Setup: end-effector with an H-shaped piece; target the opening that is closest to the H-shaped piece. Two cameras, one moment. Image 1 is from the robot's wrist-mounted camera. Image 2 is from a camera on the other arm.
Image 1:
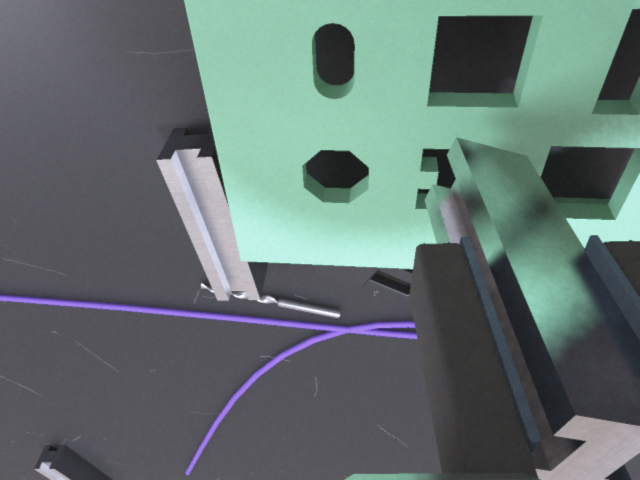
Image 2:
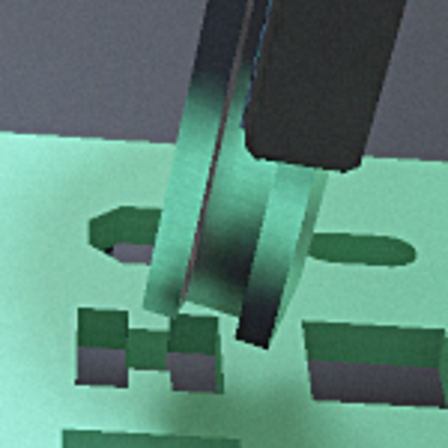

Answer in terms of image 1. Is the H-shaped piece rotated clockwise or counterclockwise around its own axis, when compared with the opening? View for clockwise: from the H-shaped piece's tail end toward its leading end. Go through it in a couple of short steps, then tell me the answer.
Across its leading end, its midline runs from (439, 170) to (507, 187)
Matched to the opening, that would run from (436, 179) to (511, 177)
So it's rolled about 17° clockwise
=> clockwise

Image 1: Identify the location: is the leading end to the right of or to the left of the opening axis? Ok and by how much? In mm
right, 3.2 mm

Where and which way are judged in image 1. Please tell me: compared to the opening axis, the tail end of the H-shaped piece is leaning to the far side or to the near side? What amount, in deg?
near side, 3°

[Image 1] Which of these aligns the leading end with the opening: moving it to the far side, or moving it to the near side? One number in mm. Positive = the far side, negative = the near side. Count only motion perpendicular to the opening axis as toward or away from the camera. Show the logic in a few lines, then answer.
Image 1: leading end at (474, 178), opening at (457, 181)
Image 2: leading end at (222, 294), opening at (149, 349)
Let g be the gap along the axis, d the offset away from image 1's camera, and s the offset to the right in image 1
s ≈ 3.2 mm
In image 1 it looks 0.0 mm out along the axis: 0.63 g + 0.78 d - 0.02 s = 0.0
In image 2 it looks 6.6 mm out along the axis: 0.85 g - 0.18 d - 0.5 s = 6.6
Solving: g = 8.3 mm, d = -6.6 mm
=> 6.6

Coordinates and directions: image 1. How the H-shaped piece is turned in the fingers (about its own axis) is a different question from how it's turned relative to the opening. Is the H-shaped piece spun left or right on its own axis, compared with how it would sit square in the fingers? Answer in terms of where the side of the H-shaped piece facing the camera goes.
right
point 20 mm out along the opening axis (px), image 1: (468, 250)
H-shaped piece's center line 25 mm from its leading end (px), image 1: (513, 270)
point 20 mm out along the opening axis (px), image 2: (164, 186)
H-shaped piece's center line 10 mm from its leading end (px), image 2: (241, 217)
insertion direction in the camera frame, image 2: [-0.08, 0.82, 0.57]
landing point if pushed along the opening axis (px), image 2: (214, 359)
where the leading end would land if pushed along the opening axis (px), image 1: (469, 152)

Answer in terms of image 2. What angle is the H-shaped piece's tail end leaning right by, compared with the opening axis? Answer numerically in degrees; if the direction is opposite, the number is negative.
6

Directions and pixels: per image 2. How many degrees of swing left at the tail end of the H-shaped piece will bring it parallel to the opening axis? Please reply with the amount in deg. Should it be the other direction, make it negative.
6
